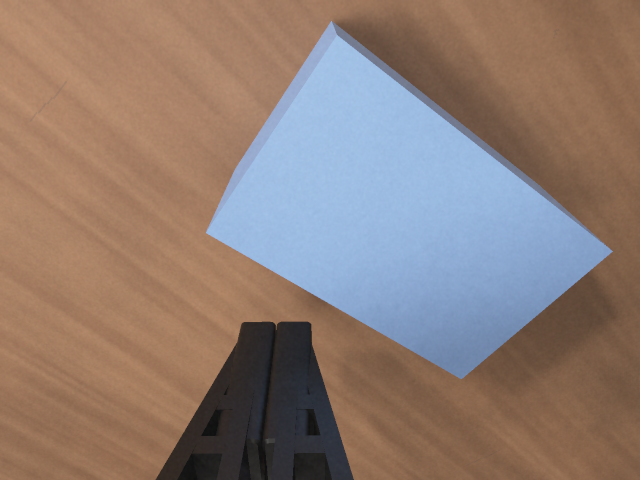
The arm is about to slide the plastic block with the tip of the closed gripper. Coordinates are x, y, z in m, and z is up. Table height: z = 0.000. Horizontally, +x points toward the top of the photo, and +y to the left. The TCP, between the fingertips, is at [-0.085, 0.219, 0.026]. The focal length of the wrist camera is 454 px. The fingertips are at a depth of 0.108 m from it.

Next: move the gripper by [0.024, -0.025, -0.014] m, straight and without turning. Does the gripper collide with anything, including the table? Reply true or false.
true
